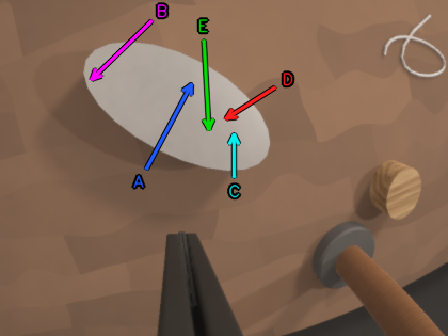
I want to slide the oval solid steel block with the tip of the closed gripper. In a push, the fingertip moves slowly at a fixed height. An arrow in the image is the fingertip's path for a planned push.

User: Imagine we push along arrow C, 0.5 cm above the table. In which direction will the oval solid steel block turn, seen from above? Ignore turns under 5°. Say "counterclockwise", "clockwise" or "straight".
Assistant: counterclockwise
